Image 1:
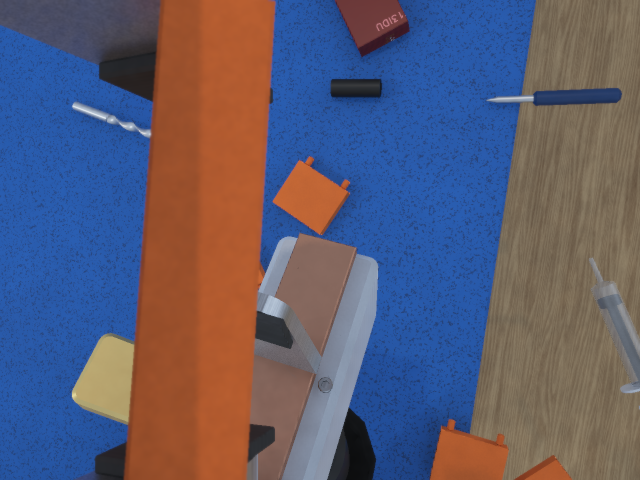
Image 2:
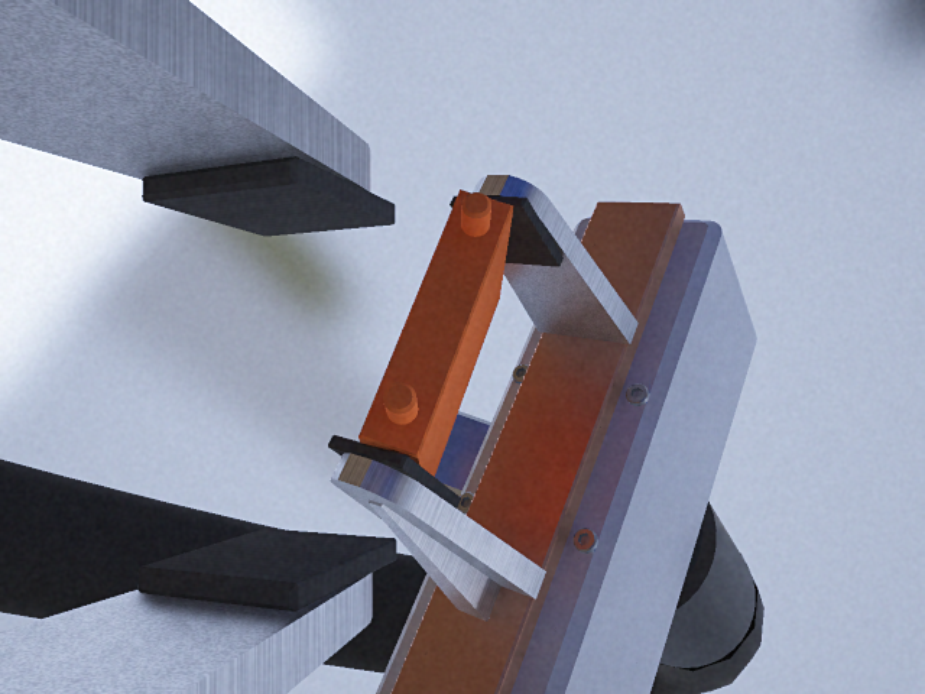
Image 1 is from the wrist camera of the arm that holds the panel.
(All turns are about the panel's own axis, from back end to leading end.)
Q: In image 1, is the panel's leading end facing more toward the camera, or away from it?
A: away
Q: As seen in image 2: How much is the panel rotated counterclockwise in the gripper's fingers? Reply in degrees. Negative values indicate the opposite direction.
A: 4
